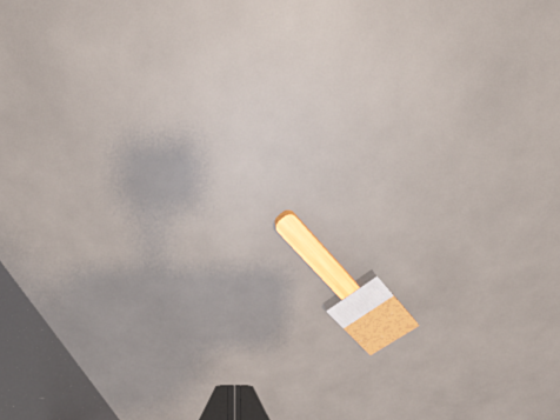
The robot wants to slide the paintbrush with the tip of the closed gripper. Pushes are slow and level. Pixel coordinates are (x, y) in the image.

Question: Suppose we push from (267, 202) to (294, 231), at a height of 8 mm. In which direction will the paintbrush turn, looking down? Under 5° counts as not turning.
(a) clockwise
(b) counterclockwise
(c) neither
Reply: c
